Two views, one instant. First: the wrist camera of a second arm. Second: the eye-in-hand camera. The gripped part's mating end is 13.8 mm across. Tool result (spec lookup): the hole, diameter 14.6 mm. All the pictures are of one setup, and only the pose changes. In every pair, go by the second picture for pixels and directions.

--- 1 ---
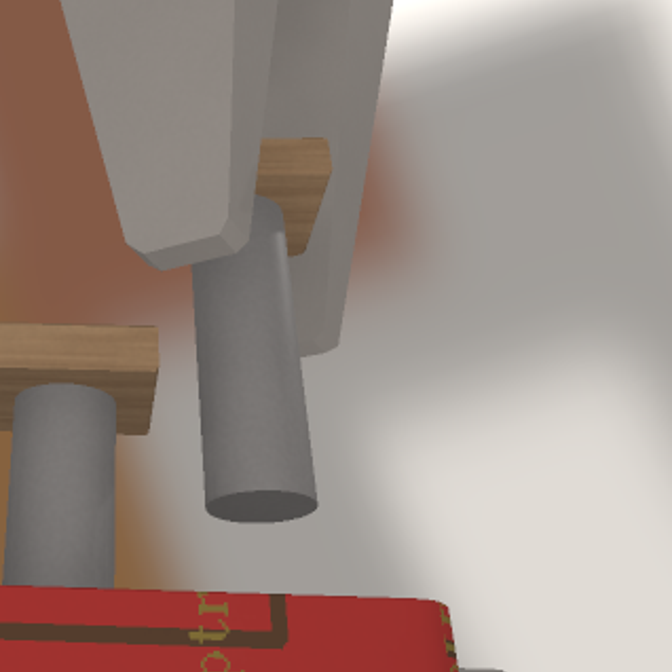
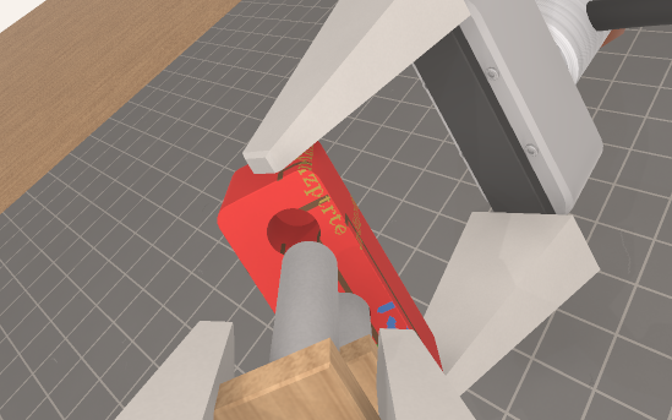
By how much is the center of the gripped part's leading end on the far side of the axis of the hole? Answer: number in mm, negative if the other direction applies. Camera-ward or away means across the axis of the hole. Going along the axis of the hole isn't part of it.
+1.3

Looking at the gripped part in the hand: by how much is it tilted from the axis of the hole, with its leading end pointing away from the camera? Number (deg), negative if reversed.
-1.1

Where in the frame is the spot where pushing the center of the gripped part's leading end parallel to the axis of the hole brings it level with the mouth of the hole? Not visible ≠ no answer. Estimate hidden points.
(311, 238)

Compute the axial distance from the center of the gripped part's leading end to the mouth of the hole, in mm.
12.4

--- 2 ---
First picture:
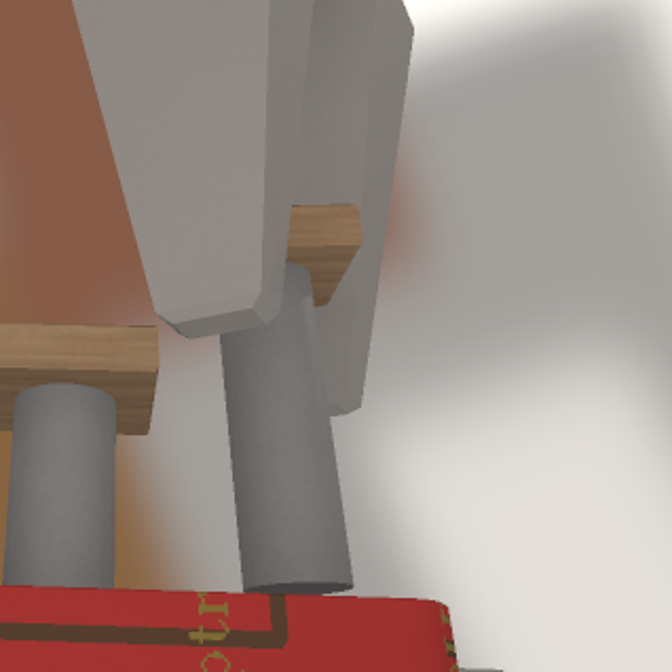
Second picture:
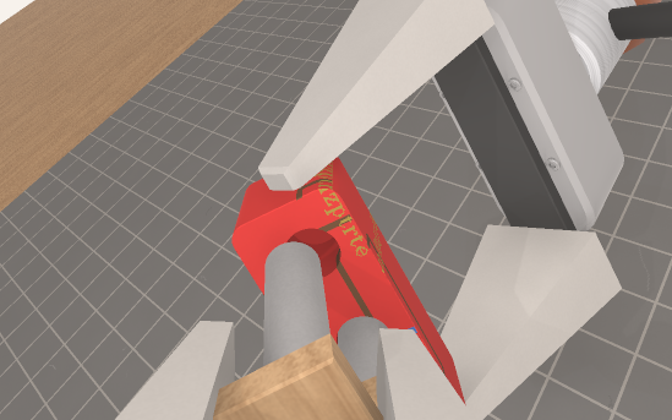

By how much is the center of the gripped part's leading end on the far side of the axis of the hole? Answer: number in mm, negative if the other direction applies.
+1.2

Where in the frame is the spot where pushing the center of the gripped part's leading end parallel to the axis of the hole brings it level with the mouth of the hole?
(293, 256)

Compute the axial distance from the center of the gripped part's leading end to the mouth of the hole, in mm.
4.4

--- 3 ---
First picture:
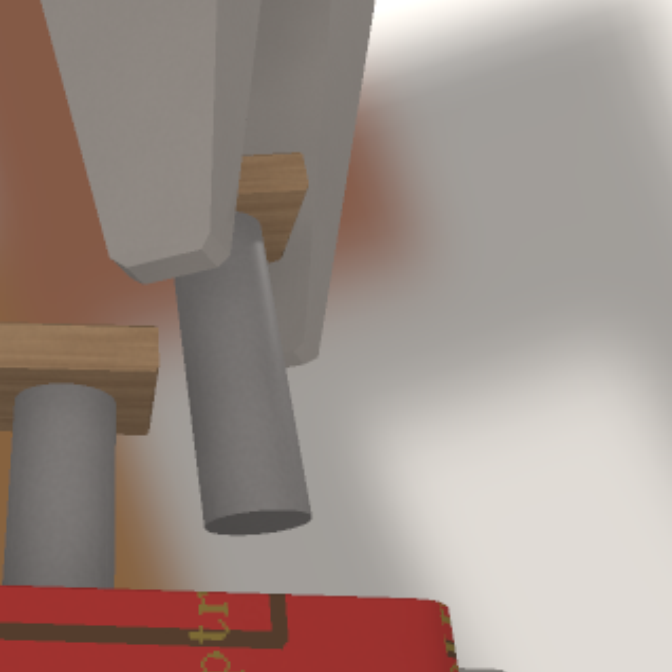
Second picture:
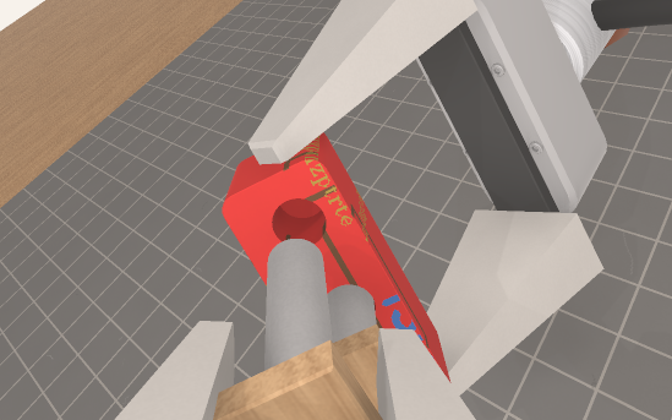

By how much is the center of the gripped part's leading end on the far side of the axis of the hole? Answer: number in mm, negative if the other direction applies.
+4.0

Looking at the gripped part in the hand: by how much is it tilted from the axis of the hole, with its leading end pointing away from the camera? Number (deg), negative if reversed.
-2.9

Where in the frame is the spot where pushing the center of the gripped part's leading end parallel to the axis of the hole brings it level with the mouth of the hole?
(297, 237)

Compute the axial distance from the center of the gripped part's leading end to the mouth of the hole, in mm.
12.0
